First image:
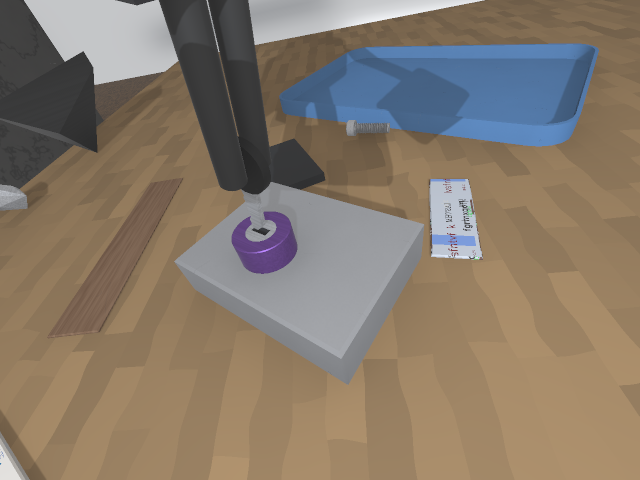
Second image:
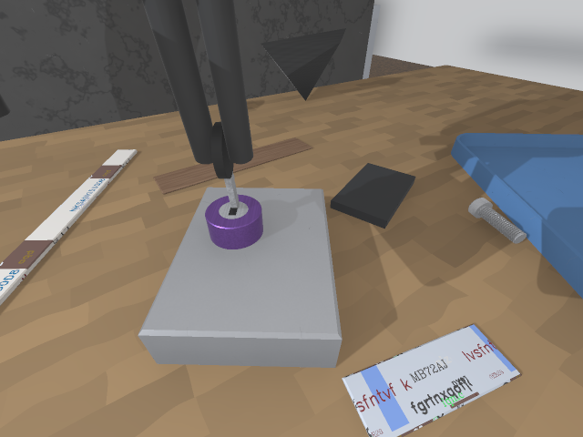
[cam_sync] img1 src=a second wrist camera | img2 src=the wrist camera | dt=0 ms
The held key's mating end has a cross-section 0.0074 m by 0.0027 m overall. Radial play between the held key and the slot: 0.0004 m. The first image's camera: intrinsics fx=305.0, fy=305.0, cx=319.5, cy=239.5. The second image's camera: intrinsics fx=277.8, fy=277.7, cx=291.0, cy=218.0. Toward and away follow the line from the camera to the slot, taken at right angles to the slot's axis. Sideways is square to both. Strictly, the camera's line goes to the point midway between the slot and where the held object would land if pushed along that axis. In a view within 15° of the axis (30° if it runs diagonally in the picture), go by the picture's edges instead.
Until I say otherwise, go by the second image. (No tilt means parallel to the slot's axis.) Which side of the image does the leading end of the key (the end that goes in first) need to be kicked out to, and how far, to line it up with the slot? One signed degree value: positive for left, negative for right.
3°
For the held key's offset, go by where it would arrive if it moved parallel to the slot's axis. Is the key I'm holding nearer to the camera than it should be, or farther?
It's farther than it should be.
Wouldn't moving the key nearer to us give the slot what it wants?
Yes
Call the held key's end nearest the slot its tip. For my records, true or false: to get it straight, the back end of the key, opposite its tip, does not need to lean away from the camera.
False
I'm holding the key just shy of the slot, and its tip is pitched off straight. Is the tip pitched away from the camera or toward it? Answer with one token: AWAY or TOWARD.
AWAY
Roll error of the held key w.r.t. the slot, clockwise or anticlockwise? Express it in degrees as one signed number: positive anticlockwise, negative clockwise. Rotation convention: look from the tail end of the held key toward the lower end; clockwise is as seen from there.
2
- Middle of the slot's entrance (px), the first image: (260,230)
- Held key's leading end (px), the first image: (257,226)
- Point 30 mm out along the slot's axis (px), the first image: (235,168)
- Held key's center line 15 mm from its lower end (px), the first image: (251,201)
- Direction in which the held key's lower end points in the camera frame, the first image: [0.00, 0.63, 0.77]
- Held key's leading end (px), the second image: (236,206)
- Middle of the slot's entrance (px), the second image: (233,209)
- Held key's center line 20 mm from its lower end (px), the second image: (228,173)
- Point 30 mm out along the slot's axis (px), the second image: (223,149)
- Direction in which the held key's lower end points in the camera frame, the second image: [0.00, 0.63, 0.77]
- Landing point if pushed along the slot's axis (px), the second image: (236,206)
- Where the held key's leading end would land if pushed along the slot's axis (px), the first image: (258,227)
